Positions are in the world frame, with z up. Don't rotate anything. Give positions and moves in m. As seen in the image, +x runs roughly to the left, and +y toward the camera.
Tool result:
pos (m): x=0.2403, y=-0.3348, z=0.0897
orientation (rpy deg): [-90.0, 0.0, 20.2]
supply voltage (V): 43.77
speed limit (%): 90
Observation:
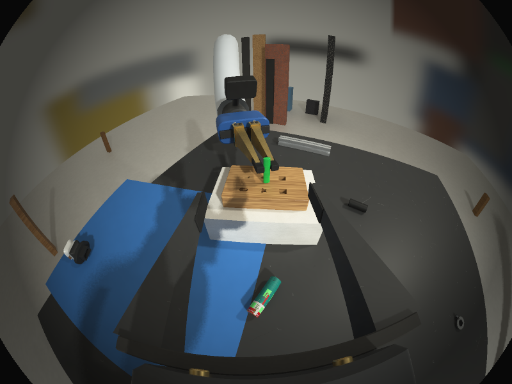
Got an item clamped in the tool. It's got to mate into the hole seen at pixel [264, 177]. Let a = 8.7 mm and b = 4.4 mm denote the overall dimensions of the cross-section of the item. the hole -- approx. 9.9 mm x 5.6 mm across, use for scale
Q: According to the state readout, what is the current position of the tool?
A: x=0.2403, y=-0.3348, z=0.0897
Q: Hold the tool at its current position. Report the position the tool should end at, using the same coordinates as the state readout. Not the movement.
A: x=0.2403, y=-0.3348, z=0.0897
